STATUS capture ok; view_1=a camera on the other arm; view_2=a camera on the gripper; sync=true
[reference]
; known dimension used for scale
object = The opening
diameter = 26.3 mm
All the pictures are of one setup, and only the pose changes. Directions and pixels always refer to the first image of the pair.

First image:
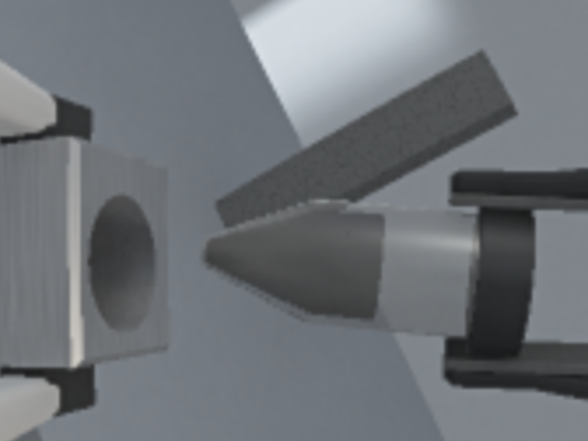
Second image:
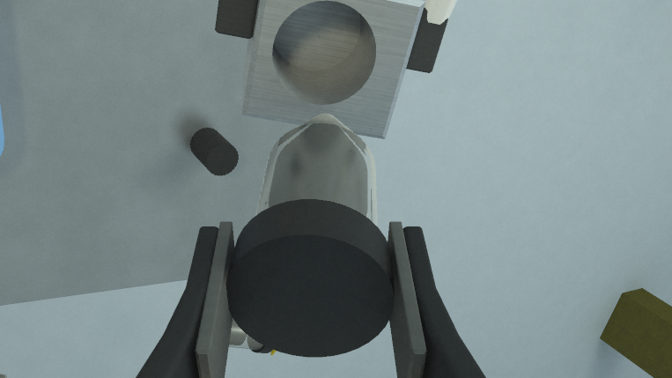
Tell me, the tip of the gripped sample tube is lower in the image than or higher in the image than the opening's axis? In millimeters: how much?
Higher, 1.7 mm
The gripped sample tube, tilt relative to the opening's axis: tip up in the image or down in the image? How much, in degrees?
Up, 7 deg

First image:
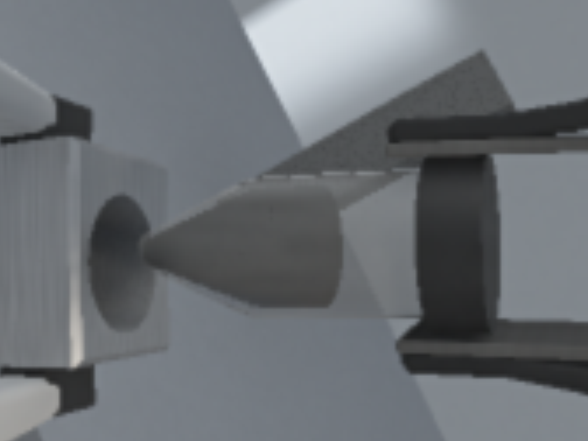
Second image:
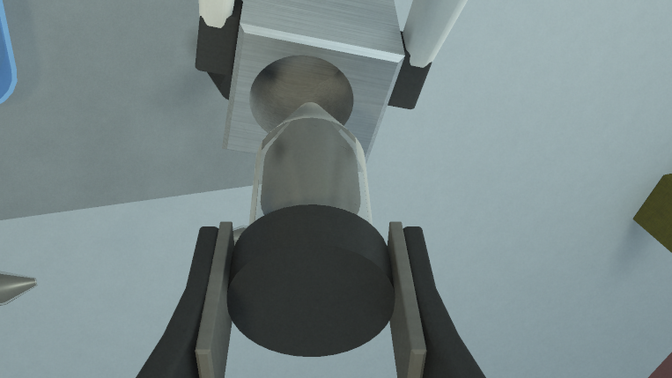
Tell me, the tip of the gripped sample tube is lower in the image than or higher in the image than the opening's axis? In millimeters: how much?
Higher, 2.1 mm
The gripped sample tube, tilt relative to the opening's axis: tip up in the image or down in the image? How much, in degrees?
0 deg

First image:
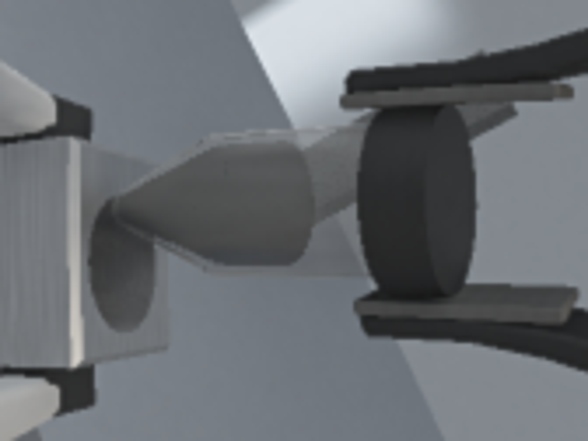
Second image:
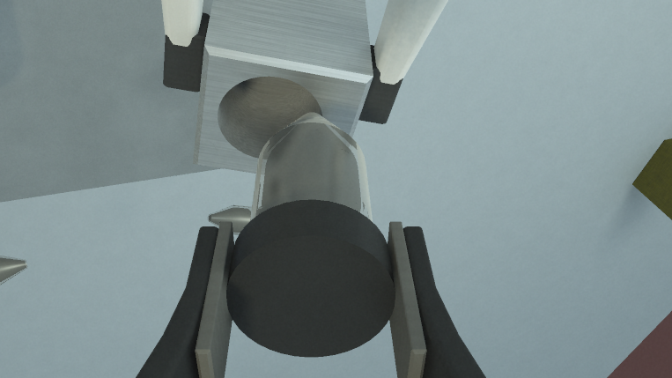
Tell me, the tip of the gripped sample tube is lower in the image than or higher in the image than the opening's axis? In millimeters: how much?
Higher, 10.4 mm
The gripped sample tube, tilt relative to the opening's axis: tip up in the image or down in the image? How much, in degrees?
Up, 2 deg

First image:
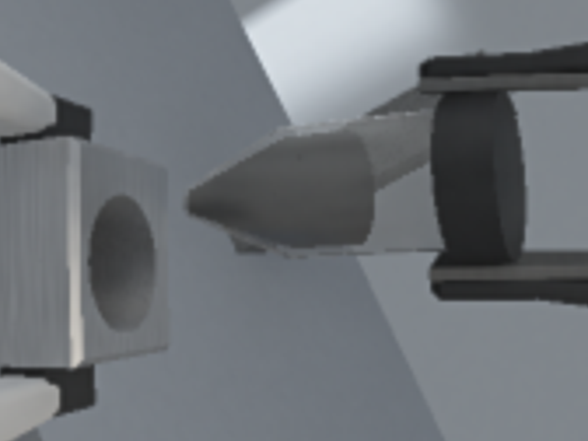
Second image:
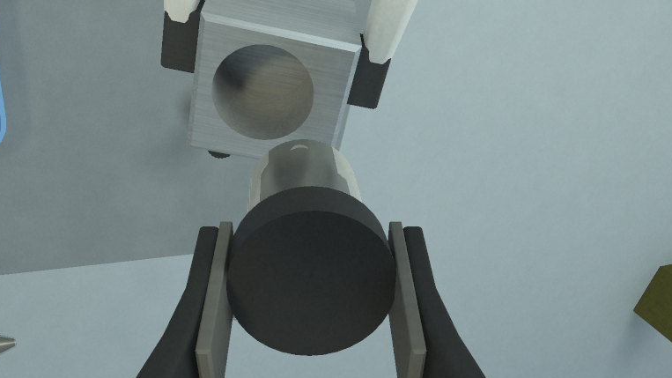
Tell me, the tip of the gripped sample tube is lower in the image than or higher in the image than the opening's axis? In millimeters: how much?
Higher, 11.1 mm
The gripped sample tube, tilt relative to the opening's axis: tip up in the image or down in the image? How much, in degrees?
Down, 2 deg
